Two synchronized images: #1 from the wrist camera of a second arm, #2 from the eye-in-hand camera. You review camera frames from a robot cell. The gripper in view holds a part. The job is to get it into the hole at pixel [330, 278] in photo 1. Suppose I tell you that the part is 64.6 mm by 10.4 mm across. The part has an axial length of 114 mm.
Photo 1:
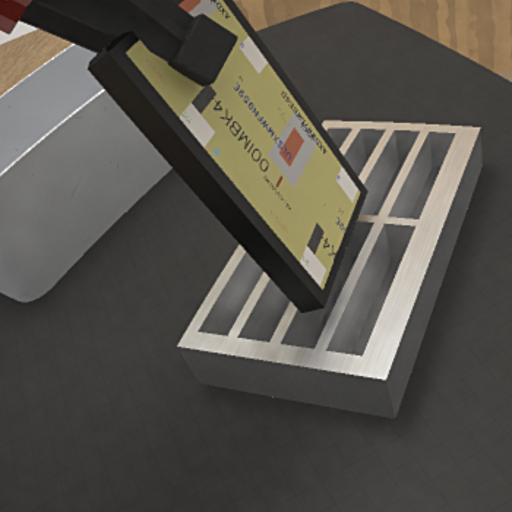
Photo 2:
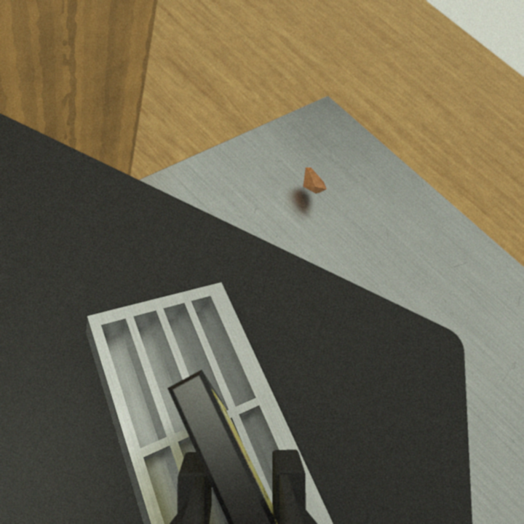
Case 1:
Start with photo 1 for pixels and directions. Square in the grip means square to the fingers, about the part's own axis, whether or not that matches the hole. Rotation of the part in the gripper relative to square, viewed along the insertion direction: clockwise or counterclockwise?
Counterclockwise
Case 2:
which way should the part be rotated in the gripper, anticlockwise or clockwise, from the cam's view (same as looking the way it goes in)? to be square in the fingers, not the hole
clockwise
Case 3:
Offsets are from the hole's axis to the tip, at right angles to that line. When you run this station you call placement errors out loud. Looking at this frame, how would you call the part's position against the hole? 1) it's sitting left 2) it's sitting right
2
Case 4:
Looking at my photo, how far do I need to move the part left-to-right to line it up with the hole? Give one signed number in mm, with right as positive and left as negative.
-6 mm
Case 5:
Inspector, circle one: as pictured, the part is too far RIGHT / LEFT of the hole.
Right
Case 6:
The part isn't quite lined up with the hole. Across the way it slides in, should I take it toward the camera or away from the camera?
toward
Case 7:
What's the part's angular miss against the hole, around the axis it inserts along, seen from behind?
4 degrees counterclockwise
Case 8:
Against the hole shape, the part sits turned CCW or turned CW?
CCW
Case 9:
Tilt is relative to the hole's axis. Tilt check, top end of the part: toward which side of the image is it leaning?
Left
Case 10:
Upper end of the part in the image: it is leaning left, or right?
left
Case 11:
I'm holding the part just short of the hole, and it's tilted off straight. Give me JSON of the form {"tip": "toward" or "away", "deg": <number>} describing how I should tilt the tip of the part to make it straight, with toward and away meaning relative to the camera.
{"tip": "away", "deg": 9}
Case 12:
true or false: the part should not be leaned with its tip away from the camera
false
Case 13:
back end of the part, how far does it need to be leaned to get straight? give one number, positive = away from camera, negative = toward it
-9°
